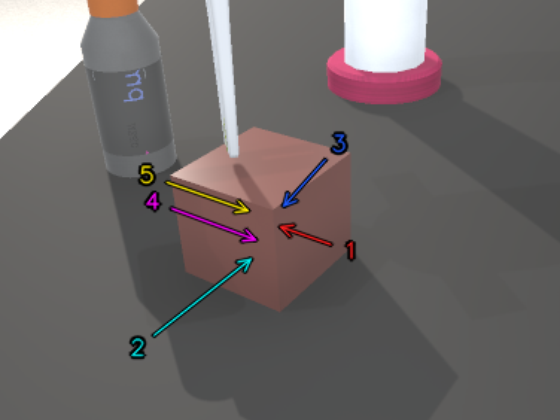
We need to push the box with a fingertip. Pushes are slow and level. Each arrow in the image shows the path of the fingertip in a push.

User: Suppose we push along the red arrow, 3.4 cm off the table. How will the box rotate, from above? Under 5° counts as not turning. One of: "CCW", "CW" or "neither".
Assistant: CW
